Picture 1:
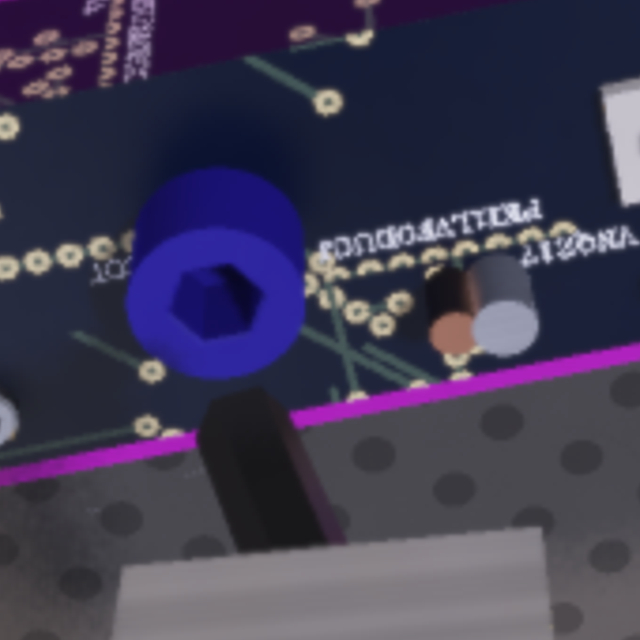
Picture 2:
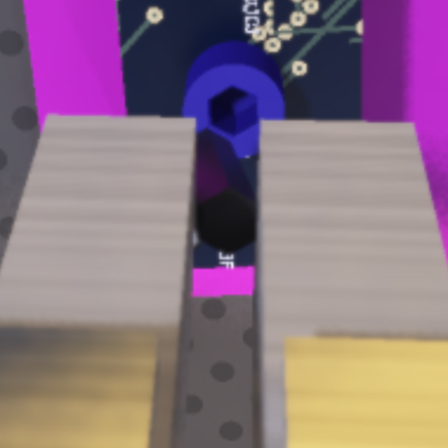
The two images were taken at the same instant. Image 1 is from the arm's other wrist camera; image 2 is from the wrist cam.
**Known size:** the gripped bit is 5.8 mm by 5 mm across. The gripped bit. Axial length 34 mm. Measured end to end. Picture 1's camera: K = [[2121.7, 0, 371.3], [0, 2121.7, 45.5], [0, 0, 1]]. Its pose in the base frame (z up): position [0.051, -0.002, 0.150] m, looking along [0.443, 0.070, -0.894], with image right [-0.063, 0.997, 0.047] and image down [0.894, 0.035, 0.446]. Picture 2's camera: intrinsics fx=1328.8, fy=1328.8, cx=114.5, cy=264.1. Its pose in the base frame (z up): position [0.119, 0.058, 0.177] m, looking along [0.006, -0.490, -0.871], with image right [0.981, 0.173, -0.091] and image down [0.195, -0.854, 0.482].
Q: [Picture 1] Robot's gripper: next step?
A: Swing the gripped bit's rear end 15° to the left, pivoting on its tip. Twist it 5° anticlockwise, as seen from its rear end. Move the gripped bit 0.17 cm to the left and 0.31 cm away from the viewer. Then push it straight in.
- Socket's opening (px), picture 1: (216, 304)
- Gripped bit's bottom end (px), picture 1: (240, 421)
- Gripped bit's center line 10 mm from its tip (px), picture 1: (286, 532)
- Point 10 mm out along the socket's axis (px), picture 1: (213, 393)
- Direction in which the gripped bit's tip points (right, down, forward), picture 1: [-0.31, -0.47, 0.83]
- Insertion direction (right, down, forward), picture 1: [-0.05, -0.45, 0.89]
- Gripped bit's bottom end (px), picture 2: (206, 153)
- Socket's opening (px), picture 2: (233, 112)
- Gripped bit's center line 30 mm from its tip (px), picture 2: (225, 212)
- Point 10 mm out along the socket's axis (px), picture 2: (232, 146)
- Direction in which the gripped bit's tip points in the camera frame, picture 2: [0.01, -0.24, 0.97]
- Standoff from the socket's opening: 1.71 cm
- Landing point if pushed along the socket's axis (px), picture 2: (210, 94)
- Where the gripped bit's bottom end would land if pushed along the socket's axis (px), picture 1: (242, 265)
